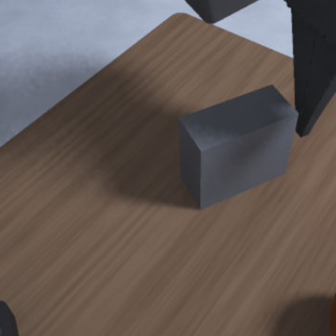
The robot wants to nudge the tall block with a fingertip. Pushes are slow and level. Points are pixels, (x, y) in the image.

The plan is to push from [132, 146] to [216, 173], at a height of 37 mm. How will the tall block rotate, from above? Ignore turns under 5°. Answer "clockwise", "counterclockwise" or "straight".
counterclockwise
